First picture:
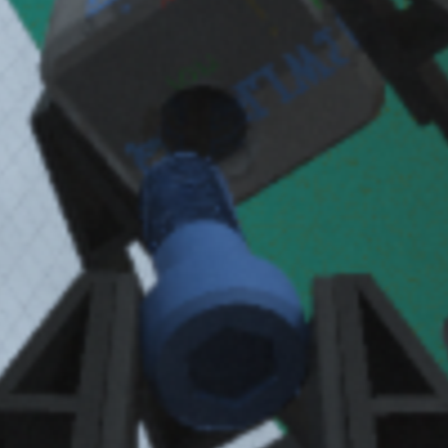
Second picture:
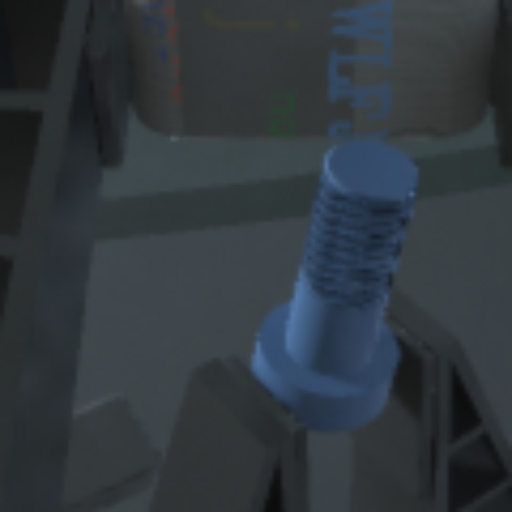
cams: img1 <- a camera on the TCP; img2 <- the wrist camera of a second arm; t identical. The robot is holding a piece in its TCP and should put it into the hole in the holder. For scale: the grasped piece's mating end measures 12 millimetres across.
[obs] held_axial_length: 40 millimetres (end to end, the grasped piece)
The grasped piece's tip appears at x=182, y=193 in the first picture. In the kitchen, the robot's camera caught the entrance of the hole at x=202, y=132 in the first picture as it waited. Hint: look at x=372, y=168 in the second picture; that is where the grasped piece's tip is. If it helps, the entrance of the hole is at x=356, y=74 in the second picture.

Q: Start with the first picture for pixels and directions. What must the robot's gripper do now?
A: Swing the piece's rear end 9° left and 4° away from the camera, pivoting on its tip. Move the piece 2 mm right and 1 mm towards the camera. Then slide it straight in.
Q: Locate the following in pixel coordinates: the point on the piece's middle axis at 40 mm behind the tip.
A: x=231, y=365
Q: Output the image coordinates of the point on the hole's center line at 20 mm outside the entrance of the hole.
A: x=199, y=208
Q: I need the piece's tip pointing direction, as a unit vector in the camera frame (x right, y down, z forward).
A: [-0.17, -0.35, 0.92]
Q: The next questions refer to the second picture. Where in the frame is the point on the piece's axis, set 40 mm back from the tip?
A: x=318, y=385
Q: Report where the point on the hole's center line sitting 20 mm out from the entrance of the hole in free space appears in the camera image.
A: x=354, y=200
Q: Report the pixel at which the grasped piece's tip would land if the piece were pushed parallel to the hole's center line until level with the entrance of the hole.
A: x=375, y=68
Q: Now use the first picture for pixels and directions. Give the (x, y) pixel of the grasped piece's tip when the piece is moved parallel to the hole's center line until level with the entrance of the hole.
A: x=185, y=135
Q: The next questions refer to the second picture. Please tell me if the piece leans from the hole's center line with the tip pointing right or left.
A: right
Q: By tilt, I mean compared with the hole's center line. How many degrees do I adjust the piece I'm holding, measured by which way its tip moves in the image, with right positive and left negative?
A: -9°
